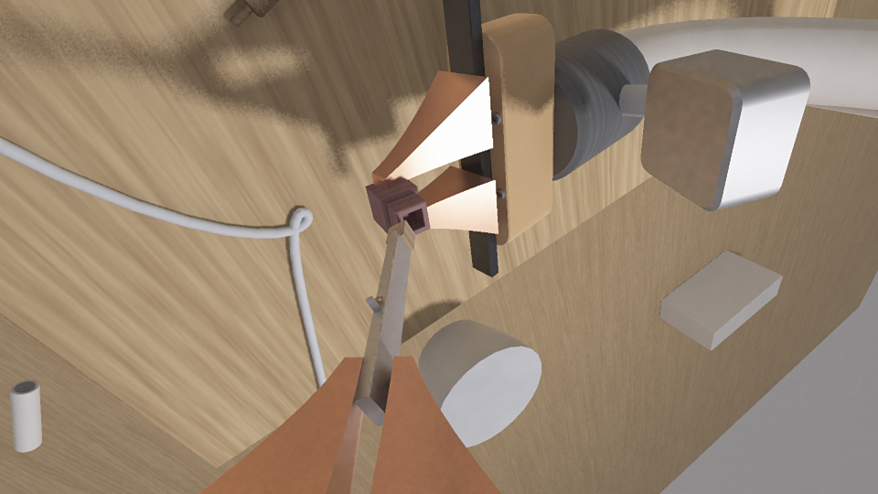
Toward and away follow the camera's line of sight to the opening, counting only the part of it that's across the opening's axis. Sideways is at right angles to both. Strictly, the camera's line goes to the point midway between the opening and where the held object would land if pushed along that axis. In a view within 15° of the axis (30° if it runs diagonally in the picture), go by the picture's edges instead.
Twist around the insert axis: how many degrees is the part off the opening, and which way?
20°, counterclockwise
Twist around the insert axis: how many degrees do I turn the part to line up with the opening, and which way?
20°, clockwise
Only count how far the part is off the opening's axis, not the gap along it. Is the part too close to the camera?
Yes.
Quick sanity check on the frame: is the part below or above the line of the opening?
Below
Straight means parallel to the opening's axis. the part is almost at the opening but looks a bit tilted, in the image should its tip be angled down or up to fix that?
its tip should be angled down.
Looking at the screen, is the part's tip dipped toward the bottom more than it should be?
No
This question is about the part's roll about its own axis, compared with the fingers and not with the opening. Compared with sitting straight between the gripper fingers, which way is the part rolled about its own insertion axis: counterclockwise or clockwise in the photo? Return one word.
counterclockwise
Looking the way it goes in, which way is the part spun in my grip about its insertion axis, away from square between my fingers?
Counterclockwise
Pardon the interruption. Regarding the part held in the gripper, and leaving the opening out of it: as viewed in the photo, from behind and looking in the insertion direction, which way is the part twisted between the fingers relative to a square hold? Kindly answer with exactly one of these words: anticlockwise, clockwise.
anticlockwise
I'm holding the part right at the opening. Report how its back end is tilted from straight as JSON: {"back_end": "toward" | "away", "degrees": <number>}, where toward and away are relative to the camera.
{"back_end": "toward", "degrees": 19}
